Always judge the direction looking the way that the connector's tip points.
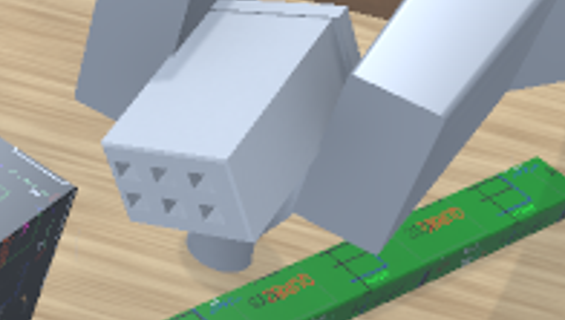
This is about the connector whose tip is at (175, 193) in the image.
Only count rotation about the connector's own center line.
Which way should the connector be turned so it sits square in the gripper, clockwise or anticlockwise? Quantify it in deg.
28° anticlockwise
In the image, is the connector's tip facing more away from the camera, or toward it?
toward
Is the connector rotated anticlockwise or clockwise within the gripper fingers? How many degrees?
28° clockwise
